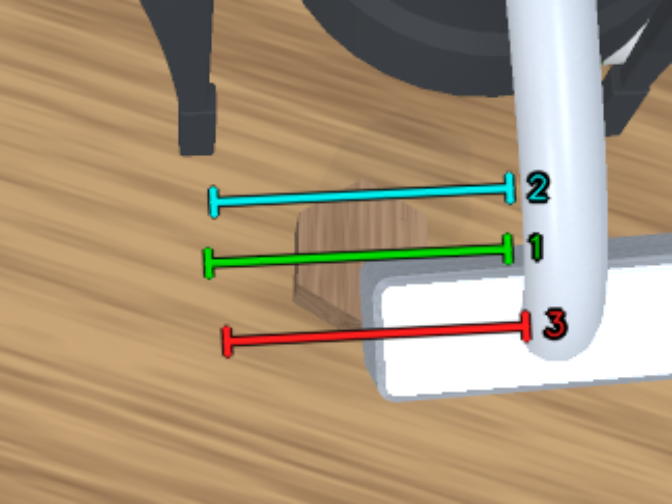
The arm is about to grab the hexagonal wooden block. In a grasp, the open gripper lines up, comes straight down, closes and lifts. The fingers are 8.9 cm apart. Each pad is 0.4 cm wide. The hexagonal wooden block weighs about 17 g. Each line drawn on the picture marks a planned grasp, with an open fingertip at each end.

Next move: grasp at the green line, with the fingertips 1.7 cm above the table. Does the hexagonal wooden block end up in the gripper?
Yes
